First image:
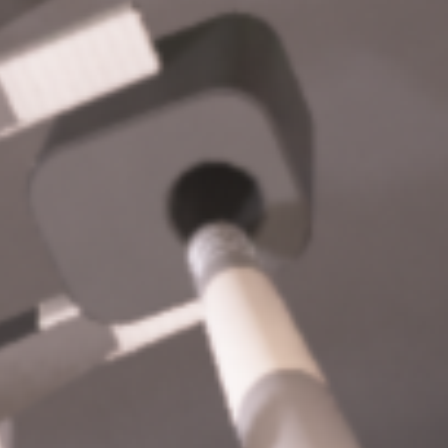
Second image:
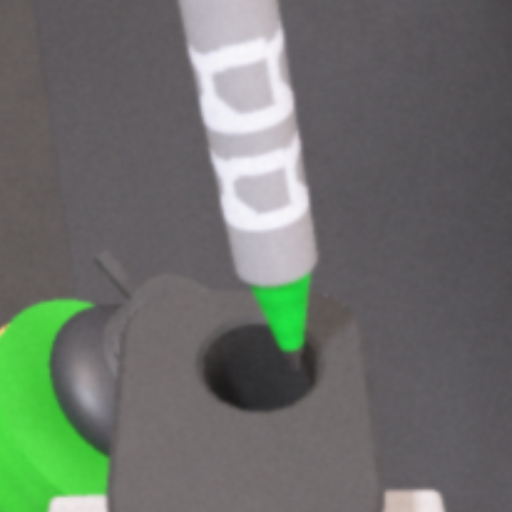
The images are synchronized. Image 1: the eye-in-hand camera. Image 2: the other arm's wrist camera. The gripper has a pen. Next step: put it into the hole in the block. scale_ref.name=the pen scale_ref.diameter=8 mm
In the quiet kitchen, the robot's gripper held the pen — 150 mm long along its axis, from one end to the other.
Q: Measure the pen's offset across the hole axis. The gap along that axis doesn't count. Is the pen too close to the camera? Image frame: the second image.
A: Yes.

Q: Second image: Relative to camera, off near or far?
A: Near

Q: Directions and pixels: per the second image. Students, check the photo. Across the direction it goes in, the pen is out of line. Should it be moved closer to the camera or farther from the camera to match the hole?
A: Farther

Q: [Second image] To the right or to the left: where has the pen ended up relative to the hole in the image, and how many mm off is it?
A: To the right, 3.8 mm

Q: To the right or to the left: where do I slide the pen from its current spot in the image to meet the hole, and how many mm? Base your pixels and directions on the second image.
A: To the left, 3.8 mm

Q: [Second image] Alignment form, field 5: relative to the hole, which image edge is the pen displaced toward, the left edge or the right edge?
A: Right edge

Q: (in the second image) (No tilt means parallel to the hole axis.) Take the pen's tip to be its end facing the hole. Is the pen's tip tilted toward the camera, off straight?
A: Yes.

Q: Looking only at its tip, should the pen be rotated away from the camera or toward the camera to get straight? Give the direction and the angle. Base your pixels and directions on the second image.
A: Away from the camera, 10.2°

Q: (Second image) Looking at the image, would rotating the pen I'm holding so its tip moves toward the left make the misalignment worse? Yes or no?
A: No
